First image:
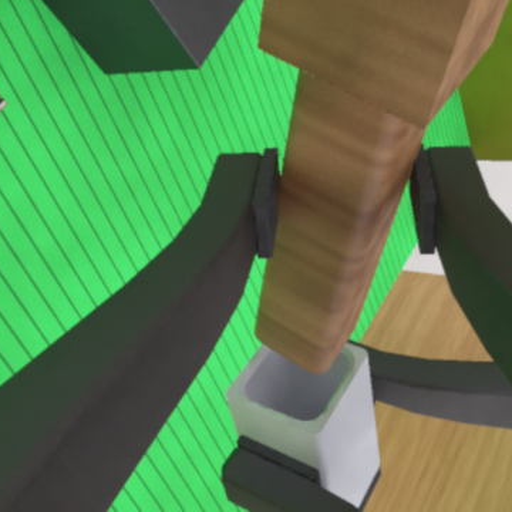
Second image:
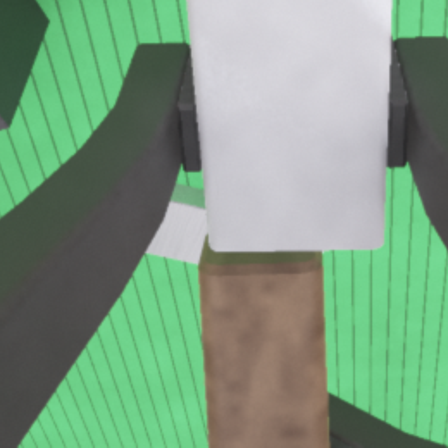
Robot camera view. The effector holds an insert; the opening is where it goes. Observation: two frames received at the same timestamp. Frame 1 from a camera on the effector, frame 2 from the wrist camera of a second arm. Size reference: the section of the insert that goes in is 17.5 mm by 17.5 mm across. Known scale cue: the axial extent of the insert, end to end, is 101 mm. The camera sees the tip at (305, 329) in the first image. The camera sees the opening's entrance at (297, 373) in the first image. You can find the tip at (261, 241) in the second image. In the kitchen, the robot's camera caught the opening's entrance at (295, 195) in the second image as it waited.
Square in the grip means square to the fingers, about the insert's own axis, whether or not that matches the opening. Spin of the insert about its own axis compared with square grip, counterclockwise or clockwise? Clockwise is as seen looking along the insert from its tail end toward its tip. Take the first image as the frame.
Clockwise
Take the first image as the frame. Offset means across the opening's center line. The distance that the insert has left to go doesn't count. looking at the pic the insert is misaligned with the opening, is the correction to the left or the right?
to the left
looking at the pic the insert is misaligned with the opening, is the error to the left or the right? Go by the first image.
to the right
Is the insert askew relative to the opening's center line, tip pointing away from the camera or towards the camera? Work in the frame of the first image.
Away
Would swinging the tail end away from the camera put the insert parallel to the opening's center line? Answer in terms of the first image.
Yes
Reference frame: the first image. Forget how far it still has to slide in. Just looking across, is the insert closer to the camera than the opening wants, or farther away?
farther away
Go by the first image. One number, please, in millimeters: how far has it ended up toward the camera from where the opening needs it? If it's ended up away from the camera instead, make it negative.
-4.0 mm
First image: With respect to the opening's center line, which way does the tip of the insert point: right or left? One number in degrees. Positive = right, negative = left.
-13.9
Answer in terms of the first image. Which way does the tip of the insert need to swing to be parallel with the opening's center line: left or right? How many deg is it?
Right, 13.9°
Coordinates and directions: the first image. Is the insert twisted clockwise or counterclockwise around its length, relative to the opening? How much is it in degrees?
Clockwise, 0.7°
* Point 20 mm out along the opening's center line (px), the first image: (283, 305)
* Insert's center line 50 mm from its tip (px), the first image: (351, 156)
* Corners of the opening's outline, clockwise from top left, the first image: (283, 329), (356, 355), (313, 423), (236, 391)
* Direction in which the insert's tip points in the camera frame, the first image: [-0.17, 0.70, 0.69]
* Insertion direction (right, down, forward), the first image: [0.11, 0.81, 0.57]
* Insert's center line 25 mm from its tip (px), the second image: (268, 399)
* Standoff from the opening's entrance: 8.2 mm
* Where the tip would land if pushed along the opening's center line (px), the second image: (258, 196)
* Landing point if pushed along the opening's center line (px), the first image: (310, 355)
